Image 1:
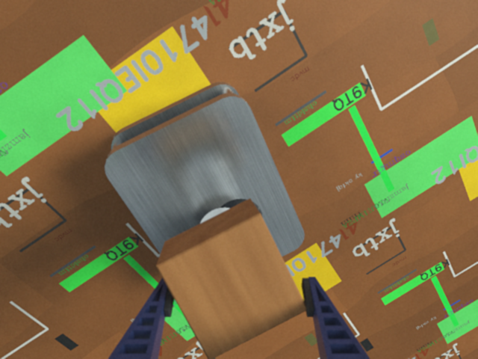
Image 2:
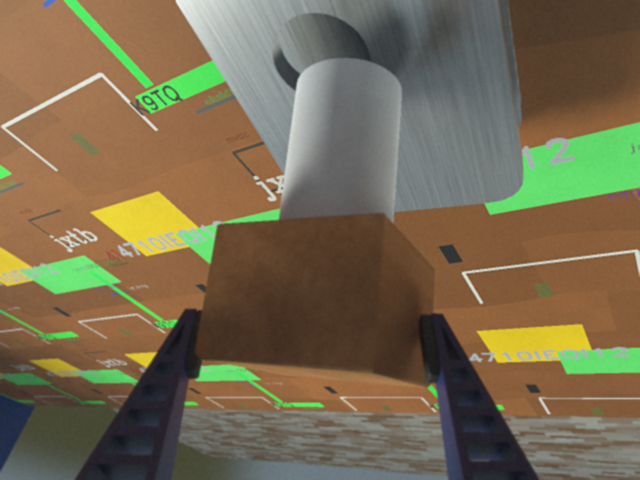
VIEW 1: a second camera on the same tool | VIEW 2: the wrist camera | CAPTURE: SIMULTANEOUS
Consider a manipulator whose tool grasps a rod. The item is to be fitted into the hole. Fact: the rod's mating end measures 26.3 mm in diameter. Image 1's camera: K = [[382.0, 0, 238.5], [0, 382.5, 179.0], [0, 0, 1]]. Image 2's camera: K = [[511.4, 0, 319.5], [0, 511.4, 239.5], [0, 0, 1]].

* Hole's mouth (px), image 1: (238, 220)
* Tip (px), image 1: (223, 233)
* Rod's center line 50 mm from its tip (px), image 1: (230, 268)
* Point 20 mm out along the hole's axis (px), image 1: (246, 241)
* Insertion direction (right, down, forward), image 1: [-0.19, -0.42, 0.89]
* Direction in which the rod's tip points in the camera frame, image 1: [-0.09, -0.13, 0.99]
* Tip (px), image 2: (348, 91)
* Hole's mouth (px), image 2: (320, 60)
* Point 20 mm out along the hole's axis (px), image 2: (304, 109)
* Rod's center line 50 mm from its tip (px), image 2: (329, 285)
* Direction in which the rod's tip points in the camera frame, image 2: [0.10, -0.95, 0.30]
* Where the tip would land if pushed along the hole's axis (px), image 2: (355, 66)
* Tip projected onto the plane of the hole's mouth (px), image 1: (220, 222)

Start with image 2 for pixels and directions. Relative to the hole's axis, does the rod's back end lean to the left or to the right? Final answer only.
Right

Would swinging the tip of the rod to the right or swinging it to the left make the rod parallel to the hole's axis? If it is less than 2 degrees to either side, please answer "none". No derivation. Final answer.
Right

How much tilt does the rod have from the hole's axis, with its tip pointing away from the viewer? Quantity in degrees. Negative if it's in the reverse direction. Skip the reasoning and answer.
-16

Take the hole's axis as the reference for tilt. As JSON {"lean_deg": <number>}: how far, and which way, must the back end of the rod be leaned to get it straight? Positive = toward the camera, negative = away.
{"lean_deg": 16}

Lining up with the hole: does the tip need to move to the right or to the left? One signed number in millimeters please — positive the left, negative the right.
9.3

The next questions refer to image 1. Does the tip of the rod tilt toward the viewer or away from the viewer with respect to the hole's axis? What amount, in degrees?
Away, 19 degrees

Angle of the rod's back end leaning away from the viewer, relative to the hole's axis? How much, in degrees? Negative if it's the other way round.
-19
